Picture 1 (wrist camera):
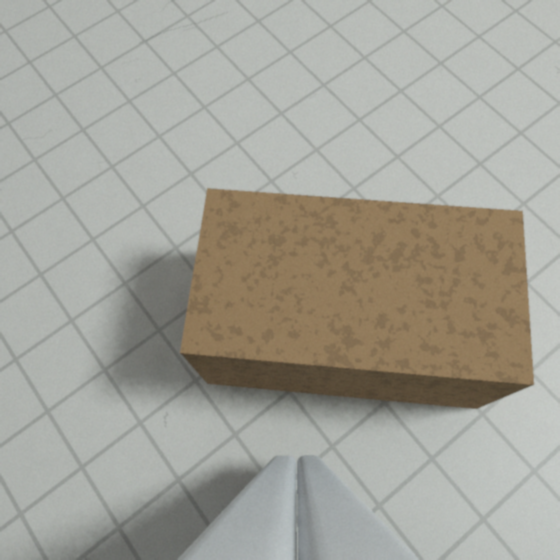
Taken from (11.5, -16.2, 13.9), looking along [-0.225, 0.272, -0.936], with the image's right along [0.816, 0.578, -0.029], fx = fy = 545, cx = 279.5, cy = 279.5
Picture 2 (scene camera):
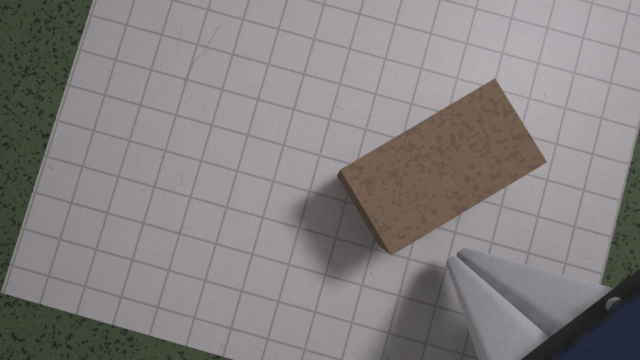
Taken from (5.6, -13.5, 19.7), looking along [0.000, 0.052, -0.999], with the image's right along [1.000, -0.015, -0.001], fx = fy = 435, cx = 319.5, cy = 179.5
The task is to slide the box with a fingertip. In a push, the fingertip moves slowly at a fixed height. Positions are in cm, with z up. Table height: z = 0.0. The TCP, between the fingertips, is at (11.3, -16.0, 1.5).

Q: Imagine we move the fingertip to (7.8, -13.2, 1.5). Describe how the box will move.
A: It slides, and turns clockwise by about 35° (seen from above).
